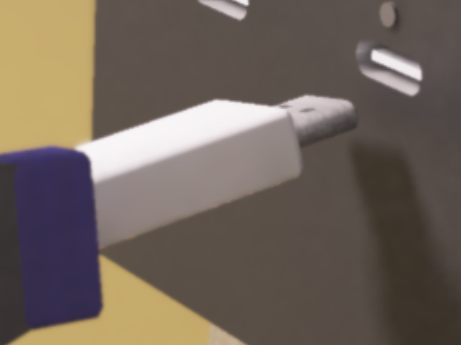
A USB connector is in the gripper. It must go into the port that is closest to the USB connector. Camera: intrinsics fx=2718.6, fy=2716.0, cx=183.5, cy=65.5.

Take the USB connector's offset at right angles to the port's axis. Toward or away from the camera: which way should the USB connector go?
Toward the camera

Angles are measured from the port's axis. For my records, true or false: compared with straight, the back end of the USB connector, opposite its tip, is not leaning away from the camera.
False

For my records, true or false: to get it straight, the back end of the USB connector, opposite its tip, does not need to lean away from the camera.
True

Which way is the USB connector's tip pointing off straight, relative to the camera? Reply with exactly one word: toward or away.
toward

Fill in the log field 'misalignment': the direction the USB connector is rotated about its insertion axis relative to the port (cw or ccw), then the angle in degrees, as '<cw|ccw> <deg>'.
ccw 12

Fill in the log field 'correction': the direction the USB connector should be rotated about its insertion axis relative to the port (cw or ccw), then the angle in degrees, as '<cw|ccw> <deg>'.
cw 12

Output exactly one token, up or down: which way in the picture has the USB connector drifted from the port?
down

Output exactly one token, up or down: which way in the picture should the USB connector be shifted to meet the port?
up

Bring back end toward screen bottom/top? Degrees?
Toward screen top, 9°

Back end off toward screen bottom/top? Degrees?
Toward screen bottom, 9°
